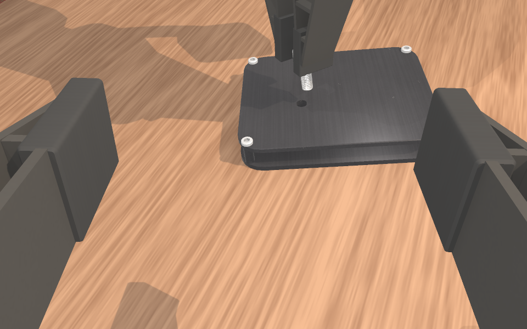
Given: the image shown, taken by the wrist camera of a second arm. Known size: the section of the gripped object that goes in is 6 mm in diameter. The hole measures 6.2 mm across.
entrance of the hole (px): (301, 103)
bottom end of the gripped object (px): (307, 88)
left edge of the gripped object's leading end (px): (302, 88)
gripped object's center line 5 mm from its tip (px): (306, 79)
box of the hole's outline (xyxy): [296, 100, 307, 106]
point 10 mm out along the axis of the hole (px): (300, 88)
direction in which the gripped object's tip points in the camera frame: [0.15, 0.77, 0.62]

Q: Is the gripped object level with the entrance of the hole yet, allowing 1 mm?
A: no
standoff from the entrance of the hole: 10.1 mm
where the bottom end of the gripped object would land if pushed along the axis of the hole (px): (308, 103)

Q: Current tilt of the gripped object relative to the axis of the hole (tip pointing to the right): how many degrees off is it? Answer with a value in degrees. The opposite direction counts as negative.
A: +3
